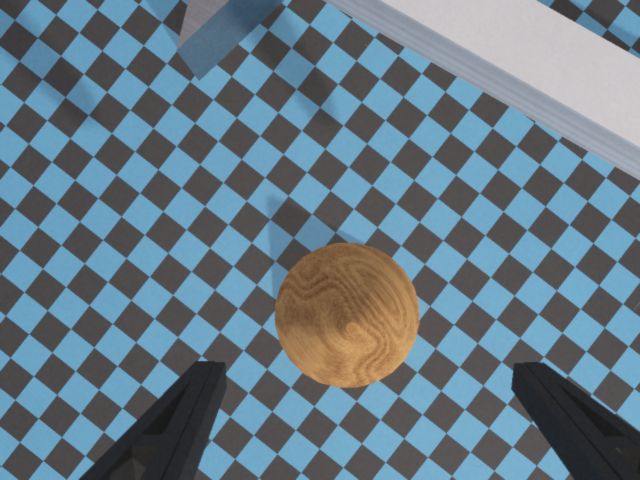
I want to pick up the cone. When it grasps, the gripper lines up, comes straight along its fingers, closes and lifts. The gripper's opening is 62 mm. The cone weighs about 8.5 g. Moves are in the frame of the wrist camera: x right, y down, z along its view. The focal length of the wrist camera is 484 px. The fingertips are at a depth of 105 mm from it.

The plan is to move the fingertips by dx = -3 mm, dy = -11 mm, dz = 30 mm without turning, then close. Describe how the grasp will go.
It slips out of the fingers as they lift.
